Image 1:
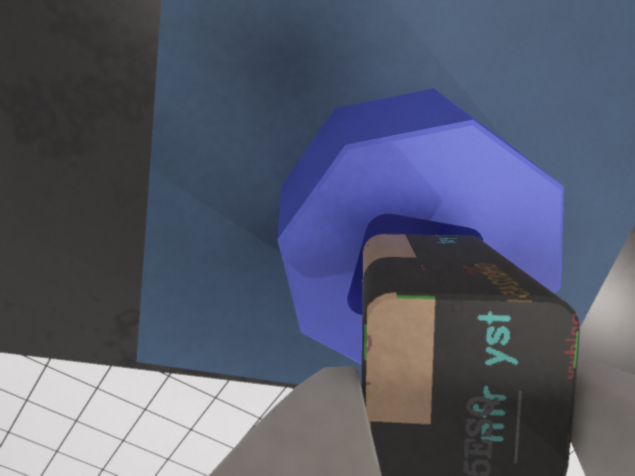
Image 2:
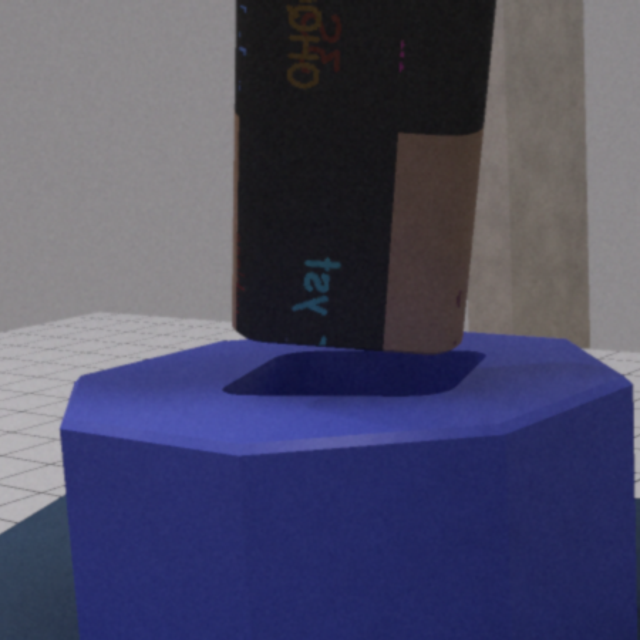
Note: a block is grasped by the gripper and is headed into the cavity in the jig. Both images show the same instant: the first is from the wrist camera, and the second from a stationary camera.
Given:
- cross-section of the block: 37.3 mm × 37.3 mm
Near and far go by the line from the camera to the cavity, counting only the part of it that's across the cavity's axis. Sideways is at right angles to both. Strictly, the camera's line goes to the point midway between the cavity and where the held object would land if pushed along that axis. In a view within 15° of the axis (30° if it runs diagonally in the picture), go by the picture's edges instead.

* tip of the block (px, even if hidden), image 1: (423, 293)
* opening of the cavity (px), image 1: (413, 273)
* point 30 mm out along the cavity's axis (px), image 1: (435, 327)
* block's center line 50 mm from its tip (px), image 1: (448, 354)
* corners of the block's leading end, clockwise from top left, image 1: (366, 236), (485, 237), (479, 350), (364, 346)
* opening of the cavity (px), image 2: (358, 371)
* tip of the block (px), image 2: (351, 299)
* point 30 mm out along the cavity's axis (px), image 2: (348, 193)
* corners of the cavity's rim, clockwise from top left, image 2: (209, 395), (285, 350), (492, 350), (446, 396)
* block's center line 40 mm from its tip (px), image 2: (364, 66)
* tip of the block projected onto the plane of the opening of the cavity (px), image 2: (355, 371)
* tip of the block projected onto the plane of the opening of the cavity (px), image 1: (415, 273)

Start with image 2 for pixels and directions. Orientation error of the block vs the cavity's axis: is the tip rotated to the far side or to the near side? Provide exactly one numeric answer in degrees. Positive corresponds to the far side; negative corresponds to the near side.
18

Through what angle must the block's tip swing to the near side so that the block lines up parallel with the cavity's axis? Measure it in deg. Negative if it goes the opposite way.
18

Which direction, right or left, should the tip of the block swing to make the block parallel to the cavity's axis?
right

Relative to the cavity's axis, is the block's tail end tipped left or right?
right

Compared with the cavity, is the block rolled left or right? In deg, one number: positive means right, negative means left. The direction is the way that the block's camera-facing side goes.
12

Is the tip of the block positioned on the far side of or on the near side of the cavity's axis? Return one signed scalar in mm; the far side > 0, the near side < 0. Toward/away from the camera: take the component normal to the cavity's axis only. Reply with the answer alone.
0.1

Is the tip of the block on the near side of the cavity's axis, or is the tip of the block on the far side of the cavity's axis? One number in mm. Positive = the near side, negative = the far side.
-0.1

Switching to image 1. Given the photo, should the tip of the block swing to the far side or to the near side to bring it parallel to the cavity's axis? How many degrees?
near side, 19 degrees

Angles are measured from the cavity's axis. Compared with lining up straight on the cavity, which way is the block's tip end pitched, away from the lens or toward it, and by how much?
Away from the lens, 19°

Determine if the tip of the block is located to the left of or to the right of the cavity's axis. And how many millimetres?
right, 0.4 mm
